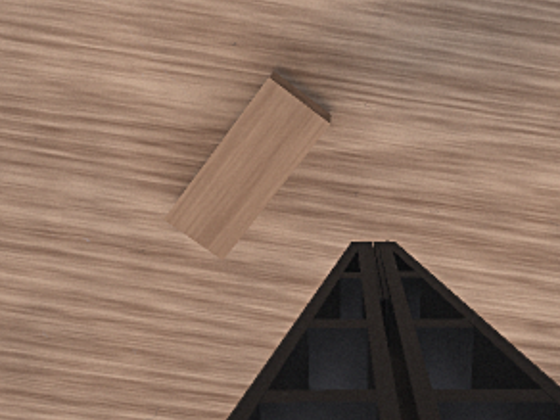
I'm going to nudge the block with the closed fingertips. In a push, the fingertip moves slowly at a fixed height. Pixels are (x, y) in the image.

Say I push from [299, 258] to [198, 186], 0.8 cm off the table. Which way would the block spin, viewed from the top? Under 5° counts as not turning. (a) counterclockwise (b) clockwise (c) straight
b
